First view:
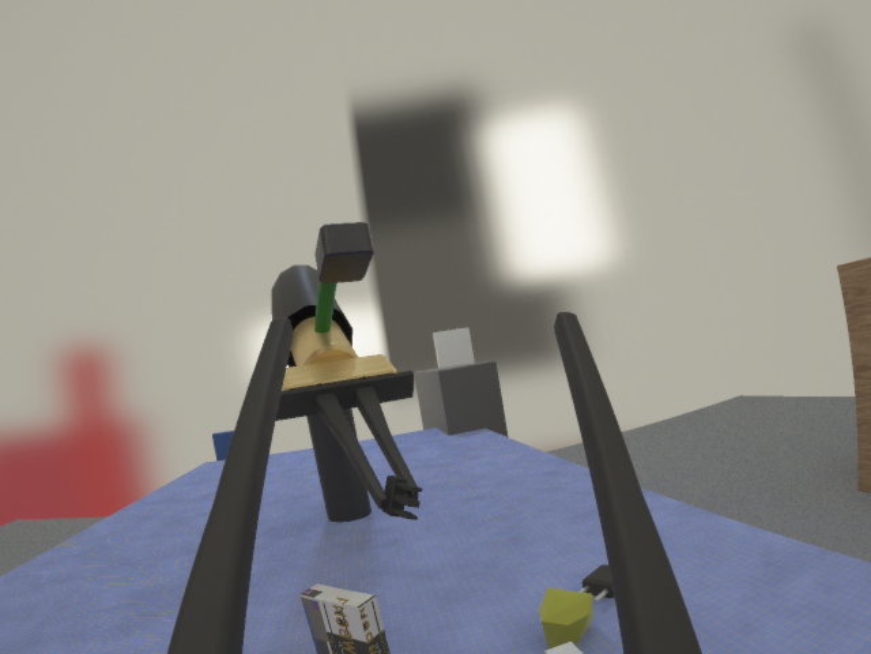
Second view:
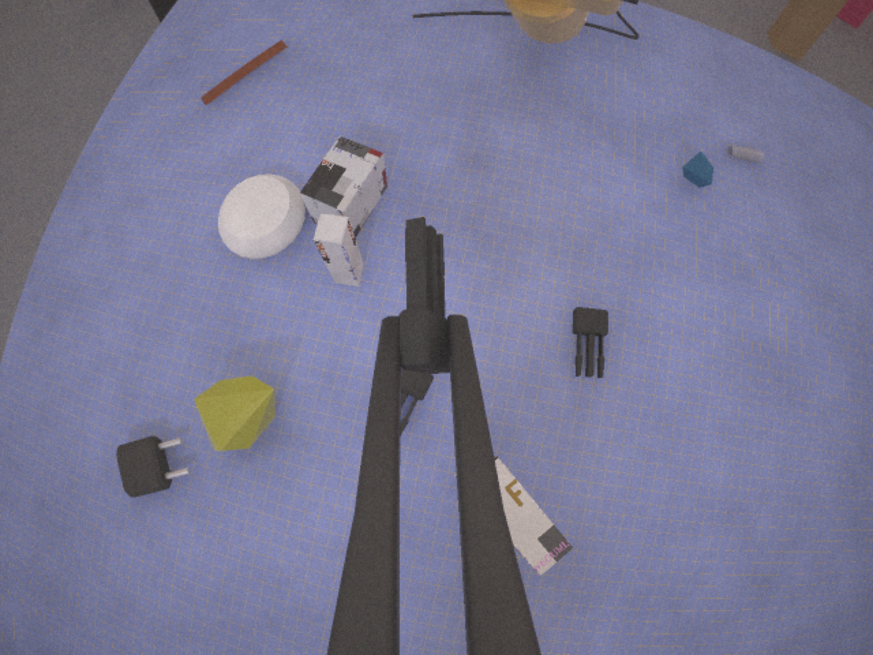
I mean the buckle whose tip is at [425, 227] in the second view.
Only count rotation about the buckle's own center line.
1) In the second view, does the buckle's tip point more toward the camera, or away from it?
Away

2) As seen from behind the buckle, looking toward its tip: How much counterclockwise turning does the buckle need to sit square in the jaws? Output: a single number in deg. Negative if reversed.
-22

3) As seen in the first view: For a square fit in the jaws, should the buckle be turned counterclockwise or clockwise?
Counterclockwise

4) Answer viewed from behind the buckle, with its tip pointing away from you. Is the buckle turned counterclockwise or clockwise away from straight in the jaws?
Counterclockwise
